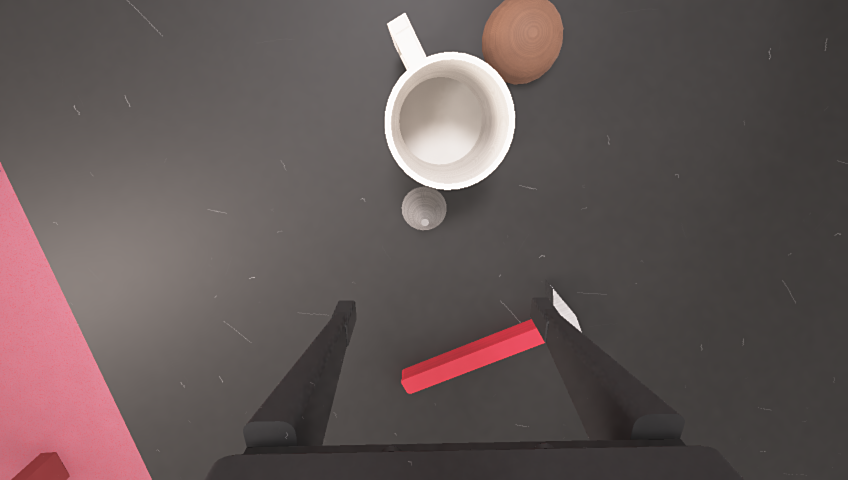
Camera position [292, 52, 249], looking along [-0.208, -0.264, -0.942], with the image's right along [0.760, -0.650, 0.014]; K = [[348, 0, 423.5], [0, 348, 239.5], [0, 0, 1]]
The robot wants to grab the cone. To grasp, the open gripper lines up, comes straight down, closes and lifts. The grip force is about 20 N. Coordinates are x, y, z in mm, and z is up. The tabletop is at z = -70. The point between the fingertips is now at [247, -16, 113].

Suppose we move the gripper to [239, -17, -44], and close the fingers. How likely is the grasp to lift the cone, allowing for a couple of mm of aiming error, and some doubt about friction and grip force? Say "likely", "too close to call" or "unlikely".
likely

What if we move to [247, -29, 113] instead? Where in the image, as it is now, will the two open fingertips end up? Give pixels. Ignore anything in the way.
[376, 328] and [546, 326]

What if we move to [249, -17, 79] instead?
[370, 274] and [515, 272]
